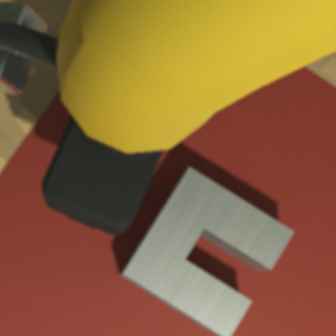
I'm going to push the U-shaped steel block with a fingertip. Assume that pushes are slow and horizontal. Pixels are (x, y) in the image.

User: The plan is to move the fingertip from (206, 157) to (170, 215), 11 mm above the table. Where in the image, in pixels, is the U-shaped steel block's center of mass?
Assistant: (199, 251)

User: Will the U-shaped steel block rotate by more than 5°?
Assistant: Yes.
